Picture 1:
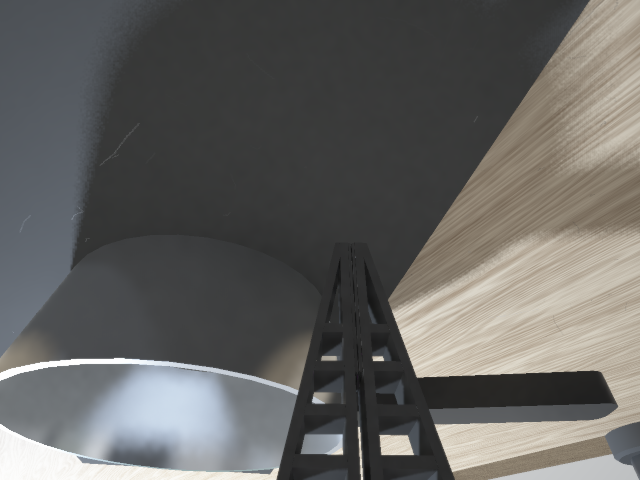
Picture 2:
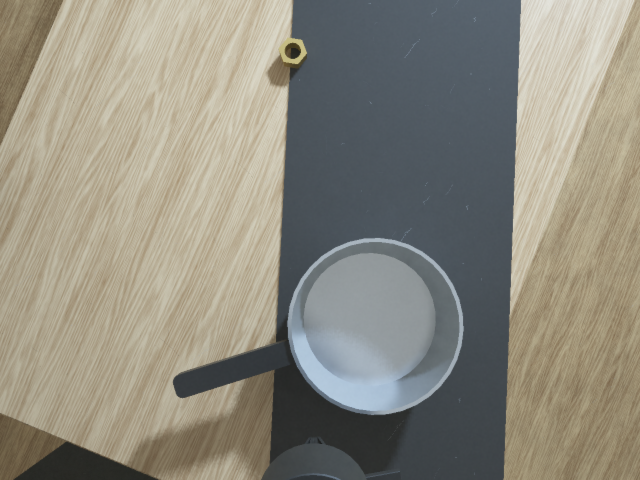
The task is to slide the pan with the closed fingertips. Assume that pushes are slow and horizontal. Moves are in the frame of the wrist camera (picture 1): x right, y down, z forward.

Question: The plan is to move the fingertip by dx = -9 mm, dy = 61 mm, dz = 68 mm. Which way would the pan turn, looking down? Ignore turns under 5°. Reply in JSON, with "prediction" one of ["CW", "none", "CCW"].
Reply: {"prediction": "CW"}
